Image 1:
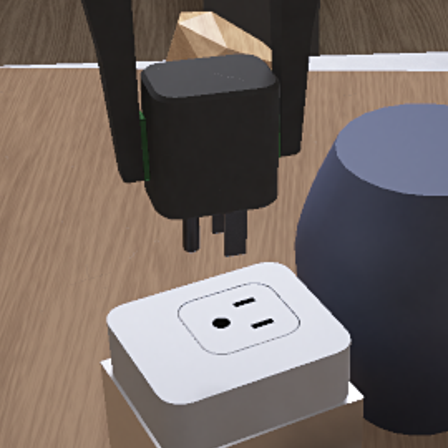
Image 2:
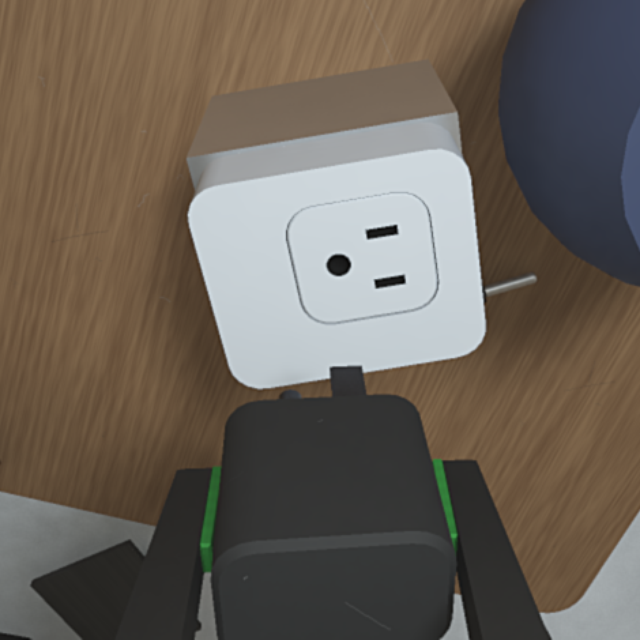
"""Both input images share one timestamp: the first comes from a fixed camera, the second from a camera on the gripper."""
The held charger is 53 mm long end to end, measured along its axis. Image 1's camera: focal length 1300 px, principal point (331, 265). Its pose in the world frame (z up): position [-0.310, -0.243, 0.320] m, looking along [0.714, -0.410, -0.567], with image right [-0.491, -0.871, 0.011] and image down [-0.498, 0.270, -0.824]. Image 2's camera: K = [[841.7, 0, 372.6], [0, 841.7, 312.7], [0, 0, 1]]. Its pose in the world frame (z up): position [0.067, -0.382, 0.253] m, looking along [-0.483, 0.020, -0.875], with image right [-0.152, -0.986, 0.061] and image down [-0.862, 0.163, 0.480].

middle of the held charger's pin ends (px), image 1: (211, 246)
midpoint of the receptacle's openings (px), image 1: (238, 317)
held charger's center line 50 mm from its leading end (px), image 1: (210, 86)
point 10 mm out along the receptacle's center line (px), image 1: (237, 291)
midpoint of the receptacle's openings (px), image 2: (364, 260)
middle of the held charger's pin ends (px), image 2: (319, 396)
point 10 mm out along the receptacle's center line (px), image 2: (366, 280)
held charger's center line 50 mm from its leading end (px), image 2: (334, 588)
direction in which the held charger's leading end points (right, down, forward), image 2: [-0.10, -0.47, 0.88]
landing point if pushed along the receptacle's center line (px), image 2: (319, 308)
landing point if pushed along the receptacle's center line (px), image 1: (216, 347)

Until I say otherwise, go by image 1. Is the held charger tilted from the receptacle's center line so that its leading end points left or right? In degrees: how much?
left, 2°

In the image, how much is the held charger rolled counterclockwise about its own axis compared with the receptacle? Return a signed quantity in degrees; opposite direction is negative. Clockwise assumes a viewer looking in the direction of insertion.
-9

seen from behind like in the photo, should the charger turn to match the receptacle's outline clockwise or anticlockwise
anticlockwise

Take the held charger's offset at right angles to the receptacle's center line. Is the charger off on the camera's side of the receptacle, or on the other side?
the camera's side

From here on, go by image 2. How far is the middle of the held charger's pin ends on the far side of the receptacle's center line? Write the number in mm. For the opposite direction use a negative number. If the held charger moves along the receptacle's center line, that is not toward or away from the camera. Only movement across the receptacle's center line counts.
11.7

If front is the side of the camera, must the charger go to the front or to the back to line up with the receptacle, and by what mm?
To the front, 11.7 mm.
